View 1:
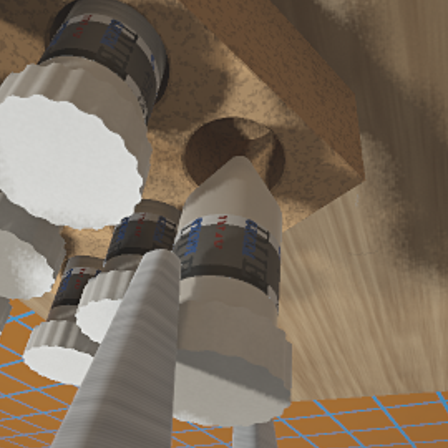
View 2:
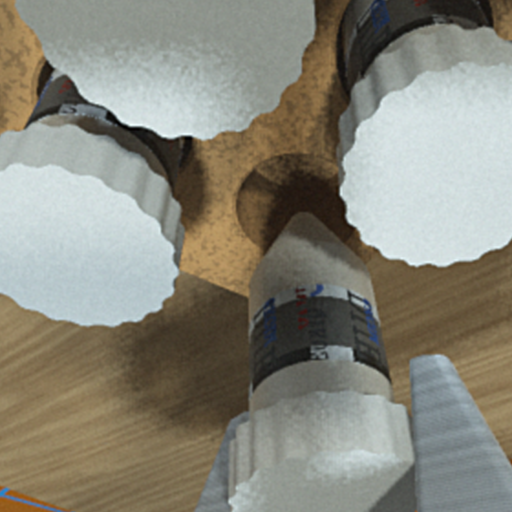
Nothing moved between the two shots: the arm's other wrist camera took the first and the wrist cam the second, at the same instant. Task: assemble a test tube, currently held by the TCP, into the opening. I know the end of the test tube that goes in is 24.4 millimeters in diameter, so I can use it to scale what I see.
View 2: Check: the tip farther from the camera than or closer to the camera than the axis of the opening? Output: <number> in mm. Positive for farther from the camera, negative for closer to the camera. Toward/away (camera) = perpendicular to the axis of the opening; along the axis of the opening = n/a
+1.6

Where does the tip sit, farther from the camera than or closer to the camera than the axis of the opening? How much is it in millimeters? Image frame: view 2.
farther, 1.6 mm

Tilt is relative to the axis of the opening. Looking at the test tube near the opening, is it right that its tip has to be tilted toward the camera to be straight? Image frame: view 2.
Yes

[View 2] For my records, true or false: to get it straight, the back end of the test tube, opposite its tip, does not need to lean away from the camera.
False

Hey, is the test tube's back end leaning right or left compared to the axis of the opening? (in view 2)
right
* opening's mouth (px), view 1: (234, 164)
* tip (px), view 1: (240, 165)
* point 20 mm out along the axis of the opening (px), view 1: (227, 216)
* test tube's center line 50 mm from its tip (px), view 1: (218, 313)
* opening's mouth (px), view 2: (298, 214)
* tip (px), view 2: (303, 223)
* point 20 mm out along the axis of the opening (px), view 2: (300, 276)
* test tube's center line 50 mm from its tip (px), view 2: (322, 405)
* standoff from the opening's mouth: 1.2 mm
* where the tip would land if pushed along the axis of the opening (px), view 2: (303, 220)
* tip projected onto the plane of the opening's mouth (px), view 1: (240, 162)

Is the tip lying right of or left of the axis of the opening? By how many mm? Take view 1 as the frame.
right, 1.7 mm

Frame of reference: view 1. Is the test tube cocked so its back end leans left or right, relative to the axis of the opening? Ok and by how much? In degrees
left, 1.3°
